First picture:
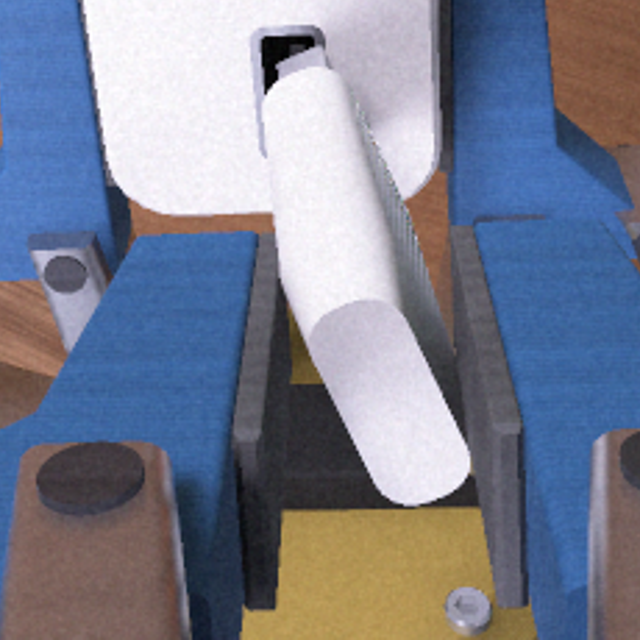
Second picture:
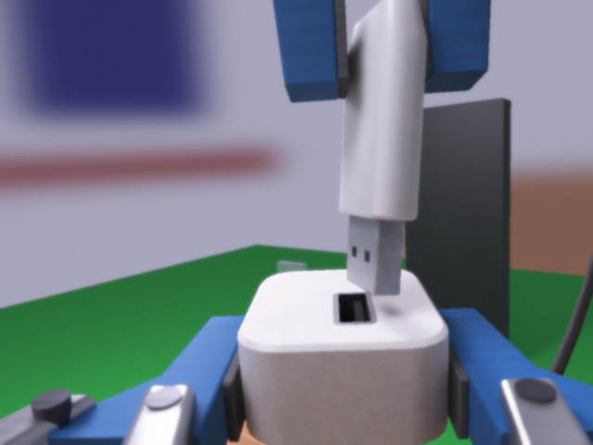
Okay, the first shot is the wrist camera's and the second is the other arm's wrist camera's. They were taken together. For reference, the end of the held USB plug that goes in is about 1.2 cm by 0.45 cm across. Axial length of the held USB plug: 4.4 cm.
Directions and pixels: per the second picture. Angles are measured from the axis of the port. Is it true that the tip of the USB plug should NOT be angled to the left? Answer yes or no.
yes
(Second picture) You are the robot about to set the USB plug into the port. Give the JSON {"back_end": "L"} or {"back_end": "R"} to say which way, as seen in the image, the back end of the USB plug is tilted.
{"back_end": "R"}
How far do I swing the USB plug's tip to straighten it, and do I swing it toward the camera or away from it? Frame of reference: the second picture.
7°, away from the camera
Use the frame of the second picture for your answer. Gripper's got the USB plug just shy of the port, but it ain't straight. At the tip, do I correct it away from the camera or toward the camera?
Away
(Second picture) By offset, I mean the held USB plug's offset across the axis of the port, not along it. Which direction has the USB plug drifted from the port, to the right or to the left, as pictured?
It has drifted to the right.
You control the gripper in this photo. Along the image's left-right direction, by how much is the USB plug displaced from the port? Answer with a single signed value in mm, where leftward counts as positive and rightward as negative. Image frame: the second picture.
-3 mm
